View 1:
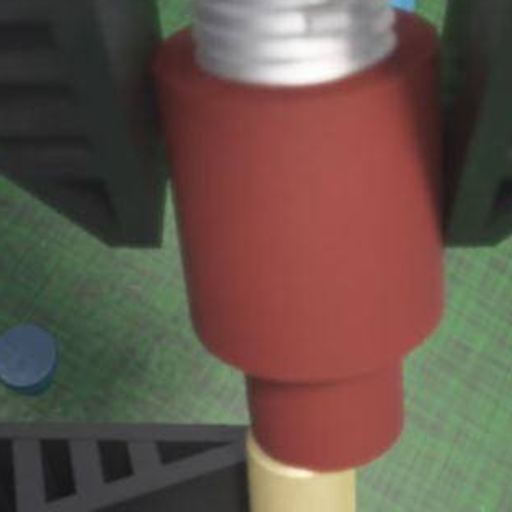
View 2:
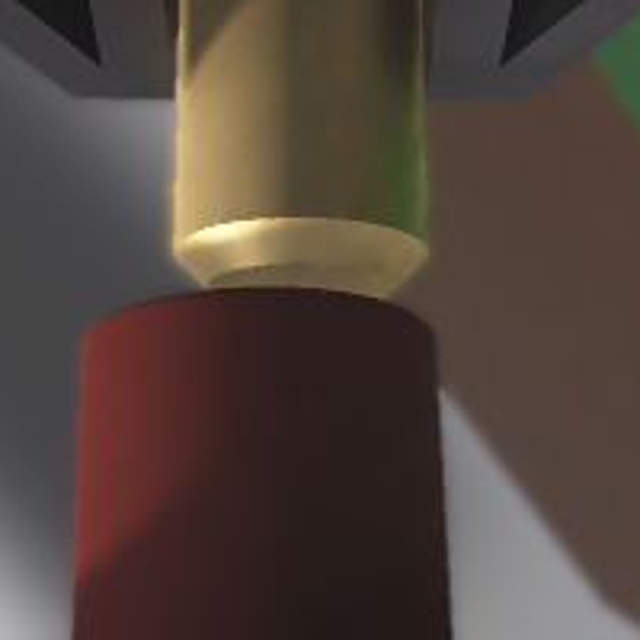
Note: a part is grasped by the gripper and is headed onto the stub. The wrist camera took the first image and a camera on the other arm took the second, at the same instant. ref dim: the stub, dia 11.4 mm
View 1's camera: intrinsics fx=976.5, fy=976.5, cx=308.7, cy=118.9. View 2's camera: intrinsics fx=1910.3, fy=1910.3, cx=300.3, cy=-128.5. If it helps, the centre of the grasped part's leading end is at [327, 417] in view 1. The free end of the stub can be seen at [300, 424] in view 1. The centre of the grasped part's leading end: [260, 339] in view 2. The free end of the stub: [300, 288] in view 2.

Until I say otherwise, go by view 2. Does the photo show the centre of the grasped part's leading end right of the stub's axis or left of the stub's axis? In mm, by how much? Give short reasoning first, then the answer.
Leading end at [260, 339], stub at [300, 288]
Gap along the axis ≈ 1.7 mm
Pushed straight on, it lands at [260, 302]
Its miss has a component of 40.3 px left
Scale that way ≈ 22.33 px/mm
Offset = 40.3 / 22.33 = 1.8 mm
Final answer: left, 1.8 mm
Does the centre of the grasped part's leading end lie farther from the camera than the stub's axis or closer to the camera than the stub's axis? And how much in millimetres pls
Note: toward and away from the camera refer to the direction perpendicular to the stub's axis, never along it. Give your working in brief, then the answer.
View 2: leading end at [260, 339], stub at [300, 288]
View 1: leading end at [327, 417], stub at [300, 424]
Let g be the gap along the axis, d the offset away from view 2's camera, and s the offset to the right in view 2
s ≈ -1.8 mm
In view 2 it looks 2.2 mm out along the axis: 0.97 g + 0.25 d = 2.2
In view 1 it looks 2.8 mm across the axis (right is positive): 0.96 d - 0.27 s = 2.8
Solving: g = 1.6 mm, d = 2.4 mm
Final answer: farther, 2.4 mm
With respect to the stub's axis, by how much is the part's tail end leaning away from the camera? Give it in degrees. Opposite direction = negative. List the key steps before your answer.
Leading end at [260, 339]
10 mm back along its center line: [262, 573]
If it were straight, that would be at [257, 575]
The difference has a component of 1.6 px closer to the camera
At about 2.99 px/mm, that's 1.6 / 2.99 = 0.5 mm
Its tail end leans asin(0.5 / 10) = 3° that way, so its leading end points farther from the camera
Final answer: -3
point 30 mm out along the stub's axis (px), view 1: [292, 169]
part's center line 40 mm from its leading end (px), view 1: [296, 53]
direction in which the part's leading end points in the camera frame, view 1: [0.08, 0.91, 0.41]
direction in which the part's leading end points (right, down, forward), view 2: [-0.02, -0.87, 0.50]
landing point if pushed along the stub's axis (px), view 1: [327, 430]
